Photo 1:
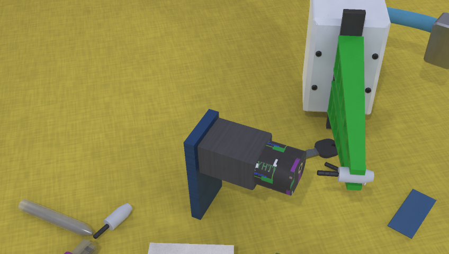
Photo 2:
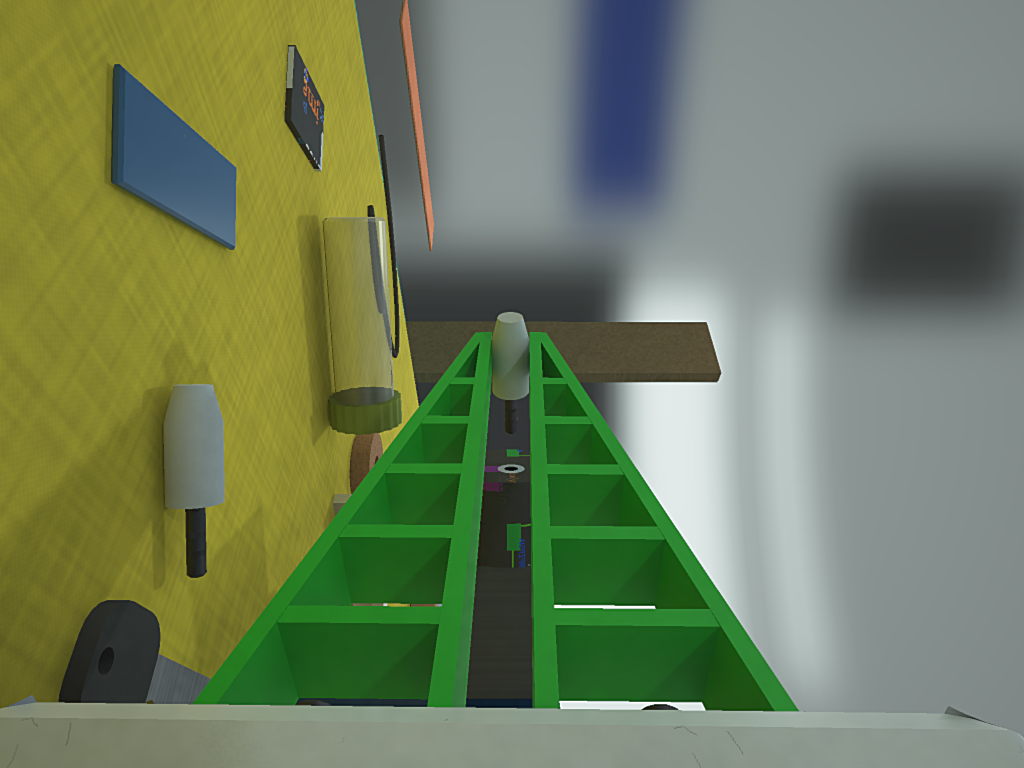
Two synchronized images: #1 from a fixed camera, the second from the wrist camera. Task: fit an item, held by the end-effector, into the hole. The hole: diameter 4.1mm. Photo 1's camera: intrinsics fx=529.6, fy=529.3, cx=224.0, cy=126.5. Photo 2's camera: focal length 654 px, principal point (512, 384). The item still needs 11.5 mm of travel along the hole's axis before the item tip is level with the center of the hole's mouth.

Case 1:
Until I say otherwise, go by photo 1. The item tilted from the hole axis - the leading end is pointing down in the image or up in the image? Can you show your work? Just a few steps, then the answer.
Leading end at (317, 172)
30 mm back along its center line: (363, 175)
If it were straight, that would be at (361, 186)
The difference has a component of 11.0 px up in the image
At about 1.53 px/mm, that's 11.0 / 1.53 = 7.2 mm
Its back end leans asin(7.2 / 30) = 14° that way, so its leading end points down in the image
Final answer: Down
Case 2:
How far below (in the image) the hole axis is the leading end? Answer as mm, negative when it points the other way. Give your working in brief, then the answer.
Leading end at (317, 172), hole at (300, 168)
Gap along the axis ≈ 11.5 mm
Pushed straight in, it lands at (300, 167)
Its miss has a component of 0.6 px up in the image
Scale that way ≈ 1.49 px/mm
Offset = 0.6 / 1.49 = 0.4 mm
Final answer: -0.4
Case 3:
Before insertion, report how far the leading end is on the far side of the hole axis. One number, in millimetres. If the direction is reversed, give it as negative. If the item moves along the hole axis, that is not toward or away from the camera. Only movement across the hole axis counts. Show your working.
Photo 1: leading end at (317, 172), hole at (300, 168)
Photo 2: leading end at (511, 431), hole at (511, 468)
Let g be the gap along the axis, d the offset away from photo 1's camera, and s the offset downward in photo 1
s ≈ -0.4 mm
In photo 1 it looks 11.4 mm out along the axis: 0.98 g + 0.18 d = 11.4
In photo 2 it looks 0.0 mm across the axis (right is positive): -0.73 d - 0.68 s = 0.0
Solving: g = 11.6 mm, d = 0.4 mm
Final answer: +0.4
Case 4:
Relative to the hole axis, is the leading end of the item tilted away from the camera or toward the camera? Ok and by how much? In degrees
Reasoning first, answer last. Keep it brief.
If it were straight, the item would be seen about 81° from end-on
It's seen about 95° from end-on
Its back end leans 95 - 81 = 14° away from the camera, so its leading end points toward the camera
Final answer: Toward, 14°
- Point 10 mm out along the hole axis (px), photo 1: (314, 172)
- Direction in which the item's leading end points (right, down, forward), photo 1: [-0.99, -0.06, 0.09]
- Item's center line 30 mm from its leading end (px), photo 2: (510, 339)
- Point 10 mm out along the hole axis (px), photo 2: (511, 436)
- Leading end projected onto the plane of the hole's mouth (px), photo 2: (511, 469)
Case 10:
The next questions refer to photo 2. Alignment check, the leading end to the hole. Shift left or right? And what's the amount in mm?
0.0 mm
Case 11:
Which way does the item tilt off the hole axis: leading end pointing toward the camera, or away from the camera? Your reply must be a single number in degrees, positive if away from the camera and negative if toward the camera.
+20
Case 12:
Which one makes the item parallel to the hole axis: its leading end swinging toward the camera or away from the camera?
Toward
